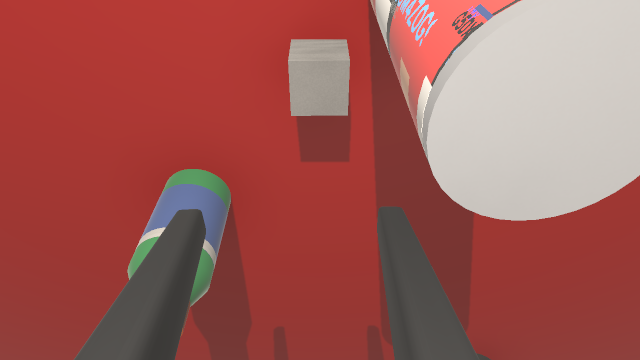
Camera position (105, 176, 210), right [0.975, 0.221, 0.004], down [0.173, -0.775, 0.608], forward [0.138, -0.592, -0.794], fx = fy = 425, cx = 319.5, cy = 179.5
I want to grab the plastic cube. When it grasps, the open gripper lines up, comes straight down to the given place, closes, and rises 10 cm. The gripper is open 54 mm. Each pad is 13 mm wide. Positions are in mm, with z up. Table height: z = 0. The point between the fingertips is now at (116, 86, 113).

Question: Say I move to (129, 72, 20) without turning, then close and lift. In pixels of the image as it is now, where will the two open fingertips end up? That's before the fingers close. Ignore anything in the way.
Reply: (266, 118) and (372, 117)

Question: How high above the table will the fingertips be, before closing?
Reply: 20 mm

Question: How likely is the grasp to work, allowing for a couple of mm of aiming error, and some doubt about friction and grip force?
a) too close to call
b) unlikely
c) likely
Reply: a
